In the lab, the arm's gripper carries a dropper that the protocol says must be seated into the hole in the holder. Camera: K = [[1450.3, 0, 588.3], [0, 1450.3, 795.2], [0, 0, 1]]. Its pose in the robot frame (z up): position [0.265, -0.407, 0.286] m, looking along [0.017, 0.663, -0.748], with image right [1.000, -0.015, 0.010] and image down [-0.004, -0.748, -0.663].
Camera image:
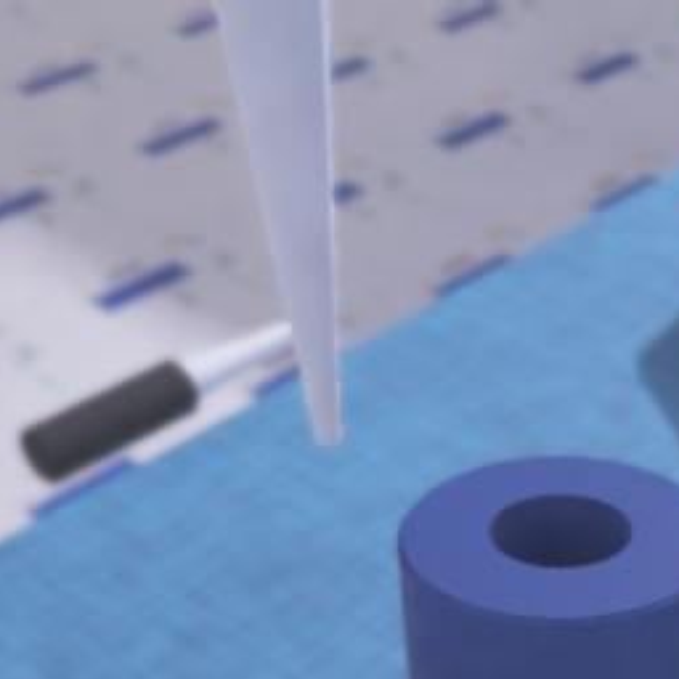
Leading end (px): [328, 440]
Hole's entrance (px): [560, 530]
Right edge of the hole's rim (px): [632, 526]
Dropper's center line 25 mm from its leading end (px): [278, 58]
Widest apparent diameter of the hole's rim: 144 px
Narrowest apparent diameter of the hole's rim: 73 px
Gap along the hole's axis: 0.0053 m
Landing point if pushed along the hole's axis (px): [336, 507]
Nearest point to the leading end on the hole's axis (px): [560, 462]

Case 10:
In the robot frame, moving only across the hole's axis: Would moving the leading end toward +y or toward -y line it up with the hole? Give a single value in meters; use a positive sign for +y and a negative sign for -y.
-0.0032

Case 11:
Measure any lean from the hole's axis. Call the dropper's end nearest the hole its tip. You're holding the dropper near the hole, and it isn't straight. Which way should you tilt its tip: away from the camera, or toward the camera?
toward

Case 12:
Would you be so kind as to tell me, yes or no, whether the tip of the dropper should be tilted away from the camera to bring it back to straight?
No

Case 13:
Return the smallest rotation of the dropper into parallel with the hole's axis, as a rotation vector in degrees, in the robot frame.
[-2, 0, 0]

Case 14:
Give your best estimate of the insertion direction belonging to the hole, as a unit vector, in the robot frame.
[0.00, -0.14, -0.99]

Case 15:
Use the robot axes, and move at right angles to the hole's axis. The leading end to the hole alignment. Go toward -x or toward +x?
+x

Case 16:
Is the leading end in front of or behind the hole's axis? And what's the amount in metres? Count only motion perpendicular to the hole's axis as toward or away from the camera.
Behind, 0.0047 m
